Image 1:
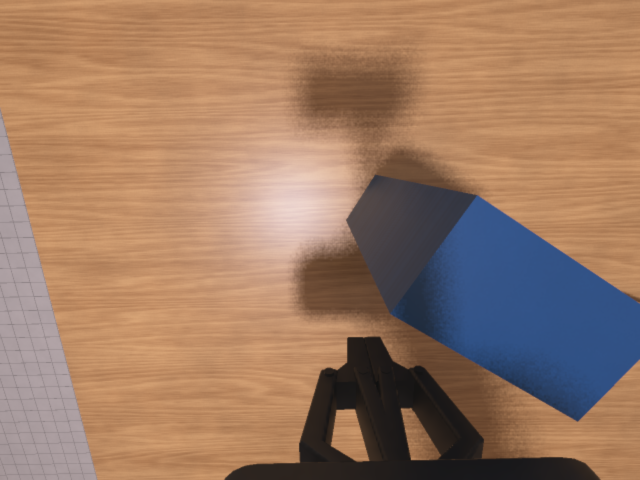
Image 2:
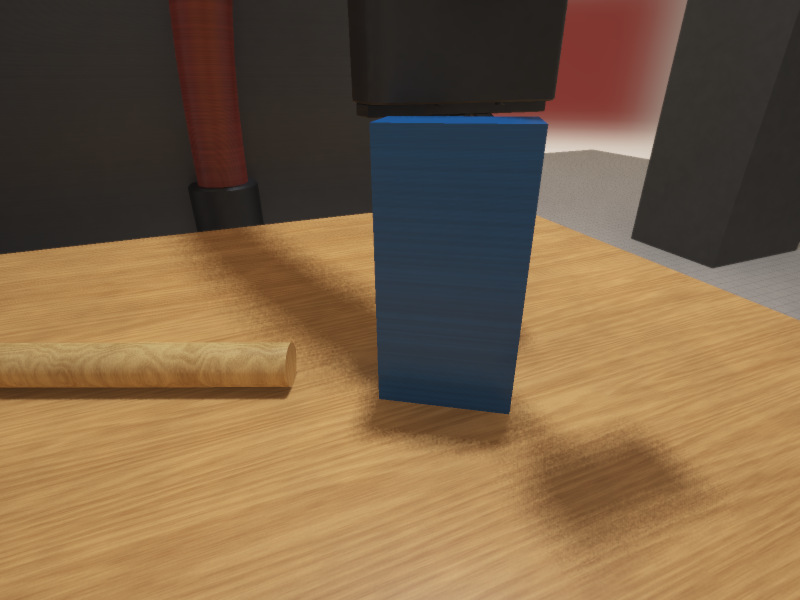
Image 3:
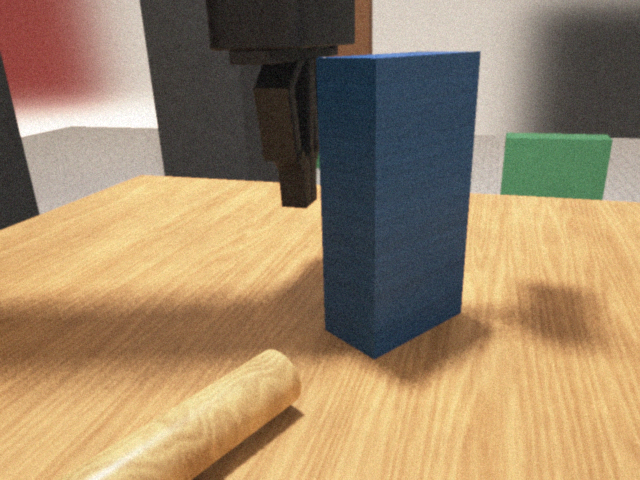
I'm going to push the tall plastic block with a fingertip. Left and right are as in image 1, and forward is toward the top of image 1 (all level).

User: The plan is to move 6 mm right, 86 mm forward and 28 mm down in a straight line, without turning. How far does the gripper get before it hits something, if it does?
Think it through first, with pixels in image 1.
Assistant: Path of the gripper's tip: [363, 348] to [371, 188]
Height above the table: 50 mm to 22 mm
After 13 mm, the body of the gripper hits the tall plastic block at [571, 408].
Answer: About 13 mm
